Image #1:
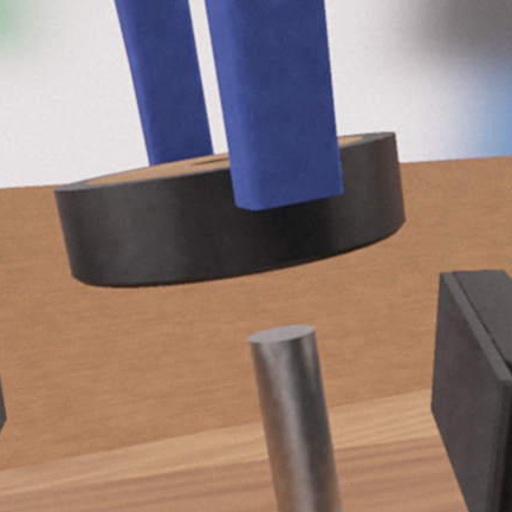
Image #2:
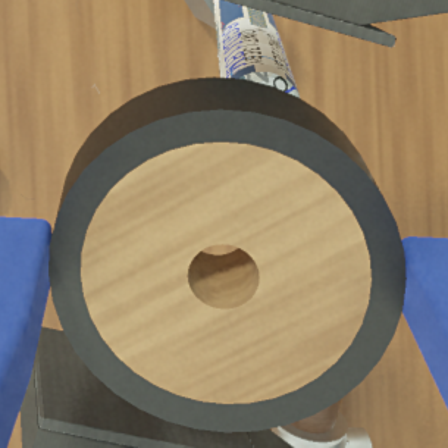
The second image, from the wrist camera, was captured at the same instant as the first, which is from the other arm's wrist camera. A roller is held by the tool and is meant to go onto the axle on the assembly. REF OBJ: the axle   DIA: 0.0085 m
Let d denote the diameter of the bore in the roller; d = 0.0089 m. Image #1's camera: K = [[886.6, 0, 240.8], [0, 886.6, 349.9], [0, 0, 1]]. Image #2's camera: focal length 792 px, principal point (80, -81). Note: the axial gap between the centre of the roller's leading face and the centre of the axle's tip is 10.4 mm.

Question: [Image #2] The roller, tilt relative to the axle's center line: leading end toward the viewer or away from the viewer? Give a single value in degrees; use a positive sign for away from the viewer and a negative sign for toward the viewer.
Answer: 0
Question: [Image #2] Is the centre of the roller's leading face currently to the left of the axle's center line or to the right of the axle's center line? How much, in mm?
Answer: Left, 9.3 mm
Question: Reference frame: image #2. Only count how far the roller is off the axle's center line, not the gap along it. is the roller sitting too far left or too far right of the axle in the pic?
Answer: too far left
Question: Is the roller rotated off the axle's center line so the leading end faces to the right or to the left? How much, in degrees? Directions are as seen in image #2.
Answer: Left, 3 degrees
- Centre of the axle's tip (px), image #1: (281, 333)
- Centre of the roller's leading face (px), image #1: (238, 248)
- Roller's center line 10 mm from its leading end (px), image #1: (225, 172)
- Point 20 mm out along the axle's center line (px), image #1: (254, 172)
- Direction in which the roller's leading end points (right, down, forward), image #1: [0.16, 0.95, 0.26]
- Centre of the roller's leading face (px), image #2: (216, 225)
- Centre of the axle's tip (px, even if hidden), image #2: (277, 183)
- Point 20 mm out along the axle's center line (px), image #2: (293, 262)
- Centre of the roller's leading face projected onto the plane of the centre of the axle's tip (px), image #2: (214, 188)
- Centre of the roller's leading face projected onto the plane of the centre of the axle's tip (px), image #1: (251, 325)
